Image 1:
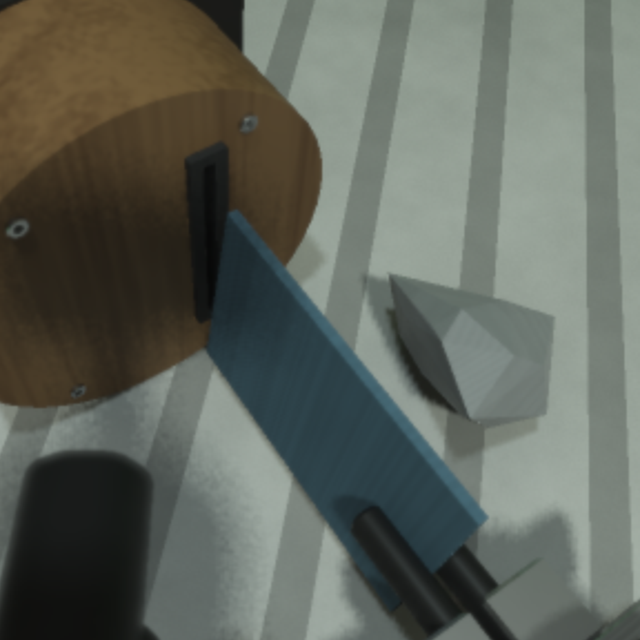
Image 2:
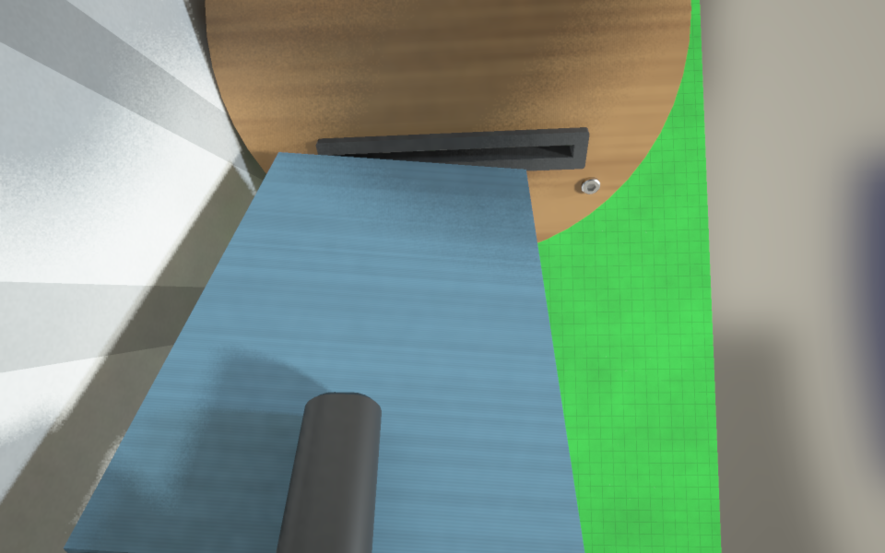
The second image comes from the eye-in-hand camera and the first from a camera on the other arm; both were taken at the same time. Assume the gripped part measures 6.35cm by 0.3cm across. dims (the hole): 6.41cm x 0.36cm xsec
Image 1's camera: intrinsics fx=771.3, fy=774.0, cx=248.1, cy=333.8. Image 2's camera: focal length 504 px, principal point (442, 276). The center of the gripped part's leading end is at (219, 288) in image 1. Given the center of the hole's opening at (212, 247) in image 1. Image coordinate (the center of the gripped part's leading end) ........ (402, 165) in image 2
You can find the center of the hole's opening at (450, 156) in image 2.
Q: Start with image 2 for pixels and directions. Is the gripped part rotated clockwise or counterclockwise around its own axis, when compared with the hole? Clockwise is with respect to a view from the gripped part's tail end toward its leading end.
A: clockwise
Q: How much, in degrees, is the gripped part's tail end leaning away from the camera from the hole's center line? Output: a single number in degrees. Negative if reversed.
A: 0.0
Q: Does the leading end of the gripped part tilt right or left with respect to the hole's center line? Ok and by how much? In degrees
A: 0.0°
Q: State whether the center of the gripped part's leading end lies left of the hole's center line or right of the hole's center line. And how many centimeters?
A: left, 1.22 cm
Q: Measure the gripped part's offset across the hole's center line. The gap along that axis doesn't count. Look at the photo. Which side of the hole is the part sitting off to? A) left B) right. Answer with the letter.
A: A
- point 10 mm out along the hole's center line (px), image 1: (231, 273)
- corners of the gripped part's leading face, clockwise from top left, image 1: (227, 212), (237, 208), (214, 348), (206, 351)
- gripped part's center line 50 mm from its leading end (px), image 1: (322, 424)
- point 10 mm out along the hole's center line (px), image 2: (449, 176)
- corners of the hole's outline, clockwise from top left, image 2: (331, 155), (574, 145), (572, 157), (334, 166)
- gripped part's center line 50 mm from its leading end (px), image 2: (376, 306)
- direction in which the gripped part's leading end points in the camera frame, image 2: [0.04, -0.69, 0.73]
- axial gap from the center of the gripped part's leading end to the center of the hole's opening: 0.55 cm
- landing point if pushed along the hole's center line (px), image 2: (404, 154)
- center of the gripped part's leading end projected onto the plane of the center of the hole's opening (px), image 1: (209, 275)
